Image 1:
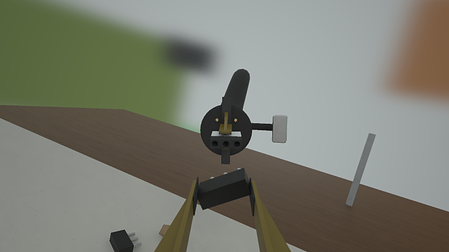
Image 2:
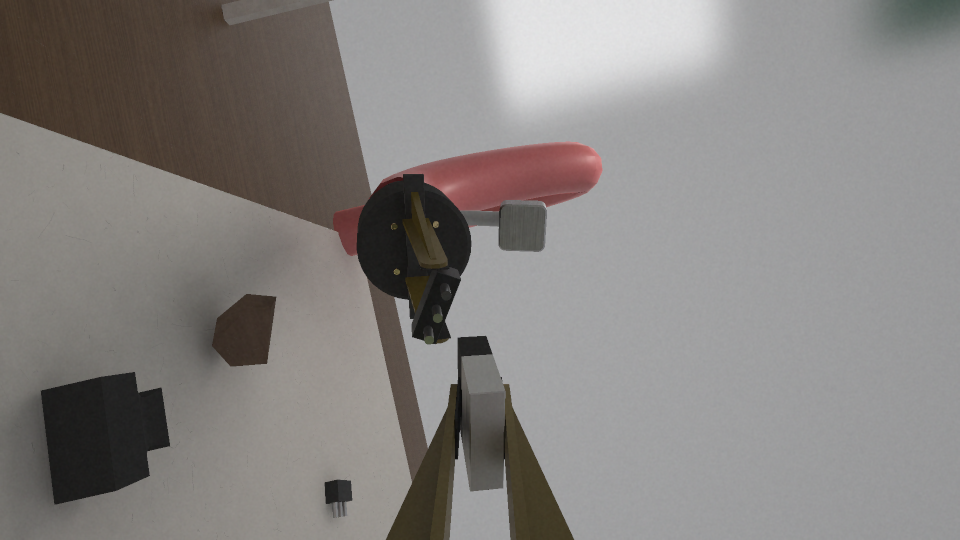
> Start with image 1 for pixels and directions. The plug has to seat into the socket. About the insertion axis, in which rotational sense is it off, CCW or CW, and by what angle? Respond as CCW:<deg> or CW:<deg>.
CCW:22
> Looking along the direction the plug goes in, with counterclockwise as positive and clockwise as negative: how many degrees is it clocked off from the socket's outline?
22°
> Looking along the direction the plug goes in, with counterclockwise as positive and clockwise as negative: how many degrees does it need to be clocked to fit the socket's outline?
-22°
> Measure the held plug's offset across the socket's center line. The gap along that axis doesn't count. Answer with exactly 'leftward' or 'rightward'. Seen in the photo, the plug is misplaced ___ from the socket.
rightward
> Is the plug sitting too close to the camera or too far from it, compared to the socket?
Too far
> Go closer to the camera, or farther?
Closer.
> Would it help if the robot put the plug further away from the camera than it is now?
No
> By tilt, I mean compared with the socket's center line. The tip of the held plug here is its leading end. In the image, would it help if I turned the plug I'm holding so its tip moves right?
No
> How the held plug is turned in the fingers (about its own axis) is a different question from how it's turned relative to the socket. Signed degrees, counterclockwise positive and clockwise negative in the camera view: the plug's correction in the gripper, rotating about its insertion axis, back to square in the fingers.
-22°
